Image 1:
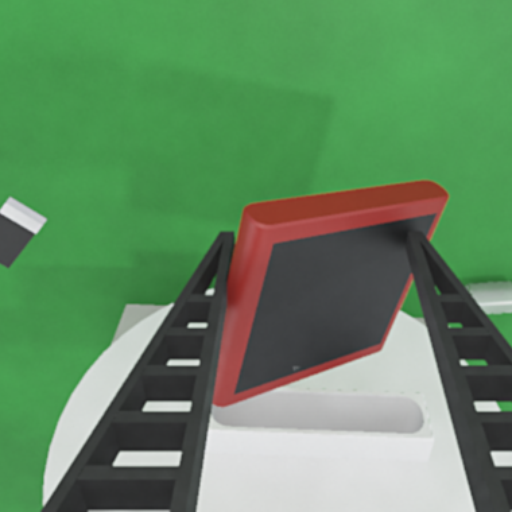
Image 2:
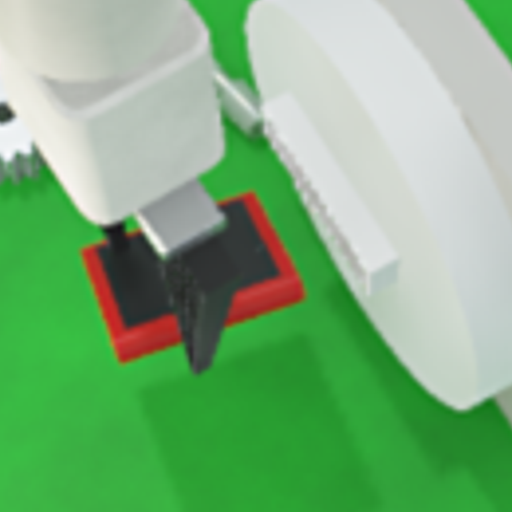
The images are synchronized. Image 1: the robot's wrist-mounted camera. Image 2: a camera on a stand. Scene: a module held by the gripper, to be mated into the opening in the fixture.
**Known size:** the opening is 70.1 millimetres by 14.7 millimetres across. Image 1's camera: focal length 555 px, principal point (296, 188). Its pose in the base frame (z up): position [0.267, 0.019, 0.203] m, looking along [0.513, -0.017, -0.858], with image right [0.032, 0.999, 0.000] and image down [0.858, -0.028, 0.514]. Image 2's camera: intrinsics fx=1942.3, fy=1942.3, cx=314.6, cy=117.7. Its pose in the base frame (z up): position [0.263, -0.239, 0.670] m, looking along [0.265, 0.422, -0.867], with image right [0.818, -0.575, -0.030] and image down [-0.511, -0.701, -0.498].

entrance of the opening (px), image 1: (318, 410)
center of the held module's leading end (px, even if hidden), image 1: (301, 365)
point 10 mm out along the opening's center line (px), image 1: (320, 390)
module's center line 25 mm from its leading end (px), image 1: (320, 308)
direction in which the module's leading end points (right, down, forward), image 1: [-0.23, 0.84, 0.50]
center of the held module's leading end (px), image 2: (279, 242)
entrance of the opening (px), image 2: (314, 200)
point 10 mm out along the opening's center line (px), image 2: (288, 213)
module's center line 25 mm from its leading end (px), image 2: (209, 267)
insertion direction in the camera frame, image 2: [0.87, -0.44, 0.22]
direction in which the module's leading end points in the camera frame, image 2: [0.94, -0.32, 0.14]
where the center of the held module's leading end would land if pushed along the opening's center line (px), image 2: (324, 219)
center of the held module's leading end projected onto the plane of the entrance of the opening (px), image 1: (297, 402)

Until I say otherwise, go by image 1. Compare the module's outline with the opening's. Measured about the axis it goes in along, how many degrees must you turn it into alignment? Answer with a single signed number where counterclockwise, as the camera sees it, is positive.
-32 degrees

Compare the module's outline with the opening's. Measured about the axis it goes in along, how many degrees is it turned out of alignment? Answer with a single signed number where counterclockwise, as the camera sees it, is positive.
+32 degrees

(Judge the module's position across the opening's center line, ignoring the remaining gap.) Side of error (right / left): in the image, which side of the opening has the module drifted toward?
Left

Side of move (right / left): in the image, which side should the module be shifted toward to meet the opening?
Right

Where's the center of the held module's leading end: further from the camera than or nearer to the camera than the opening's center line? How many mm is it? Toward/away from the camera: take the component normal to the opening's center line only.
2.1 mm further

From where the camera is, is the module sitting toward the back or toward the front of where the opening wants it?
back

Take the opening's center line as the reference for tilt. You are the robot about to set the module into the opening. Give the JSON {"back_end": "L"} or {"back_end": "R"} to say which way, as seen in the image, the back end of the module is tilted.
{"back_end": "R"}

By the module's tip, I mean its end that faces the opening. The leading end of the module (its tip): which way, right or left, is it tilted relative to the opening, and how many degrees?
Left, 9°

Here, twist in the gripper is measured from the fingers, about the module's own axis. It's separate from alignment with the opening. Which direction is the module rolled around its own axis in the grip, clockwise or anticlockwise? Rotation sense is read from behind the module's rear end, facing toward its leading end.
anticlockwise

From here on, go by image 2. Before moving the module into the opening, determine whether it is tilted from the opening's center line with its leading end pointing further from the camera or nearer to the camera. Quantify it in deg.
4° nearer

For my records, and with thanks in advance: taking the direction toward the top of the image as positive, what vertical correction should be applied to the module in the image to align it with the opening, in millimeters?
+7.3 mm

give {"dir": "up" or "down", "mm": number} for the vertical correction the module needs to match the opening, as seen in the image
{"dir": "up", "mm": 7.3}
